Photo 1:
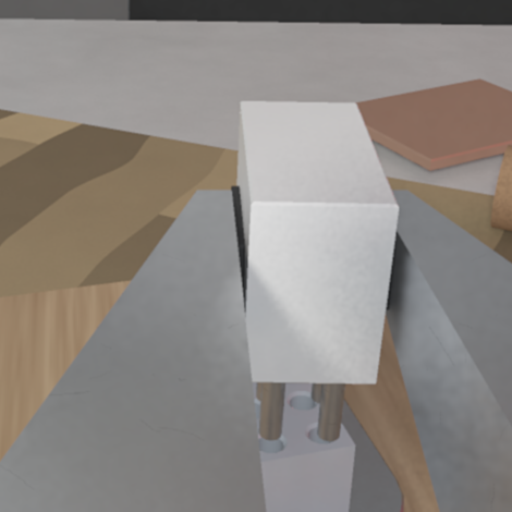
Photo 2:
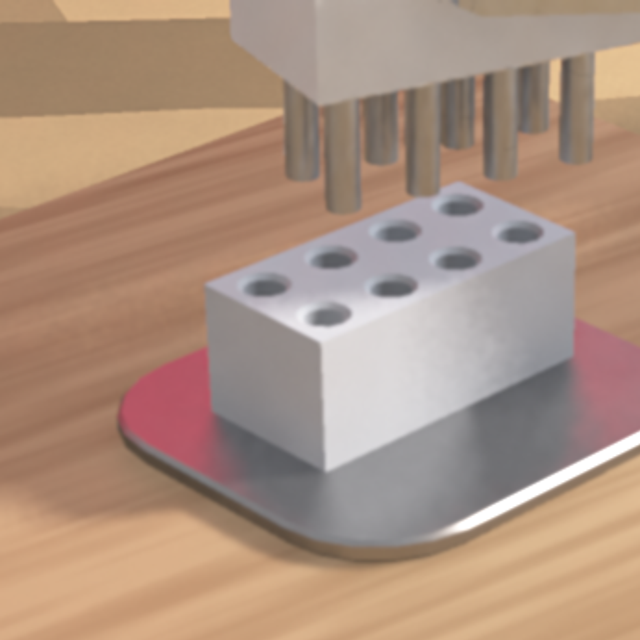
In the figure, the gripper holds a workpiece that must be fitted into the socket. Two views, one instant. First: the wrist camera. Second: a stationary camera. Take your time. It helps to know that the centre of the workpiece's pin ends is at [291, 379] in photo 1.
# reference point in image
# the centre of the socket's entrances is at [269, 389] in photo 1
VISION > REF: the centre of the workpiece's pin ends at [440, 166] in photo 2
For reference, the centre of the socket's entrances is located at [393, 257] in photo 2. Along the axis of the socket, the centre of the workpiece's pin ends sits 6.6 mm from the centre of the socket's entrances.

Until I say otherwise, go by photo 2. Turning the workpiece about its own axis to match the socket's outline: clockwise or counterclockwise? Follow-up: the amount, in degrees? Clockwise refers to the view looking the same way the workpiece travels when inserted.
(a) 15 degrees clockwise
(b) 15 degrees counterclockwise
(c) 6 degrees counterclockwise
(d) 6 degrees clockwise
b
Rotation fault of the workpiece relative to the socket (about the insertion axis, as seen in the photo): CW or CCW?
CW
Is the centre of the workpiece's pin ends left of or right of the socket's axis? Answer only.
Right
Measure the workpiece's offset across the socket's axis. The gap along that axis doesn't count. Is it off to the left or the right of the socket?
right
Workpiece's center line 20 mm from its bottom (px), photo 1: [301, 263]
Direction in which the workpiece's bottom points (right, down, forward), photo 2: [-0.04, 0.84, 0.54]
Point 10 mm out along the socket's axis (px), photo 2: [391, 156]
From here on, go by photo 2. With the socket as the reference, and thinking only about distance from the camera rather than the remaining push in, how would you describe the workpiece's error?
Further from the camera than the target
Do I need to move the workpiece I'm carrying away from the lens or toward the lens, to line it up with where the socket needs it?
I need to move it toward the lens.
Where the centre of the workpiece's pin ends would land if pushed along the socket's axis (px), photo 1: [289, 414]
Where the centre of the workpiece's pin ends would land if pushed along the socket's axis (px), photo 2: [441, 232]
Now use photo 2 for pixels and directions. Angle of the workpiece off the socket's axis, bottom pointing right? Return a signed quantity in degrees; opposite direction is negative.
-1
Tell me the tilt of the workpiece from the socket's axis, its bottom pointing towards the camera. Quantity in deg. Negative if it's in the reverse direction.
1
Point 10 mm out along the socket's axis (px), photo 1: [272, 336]
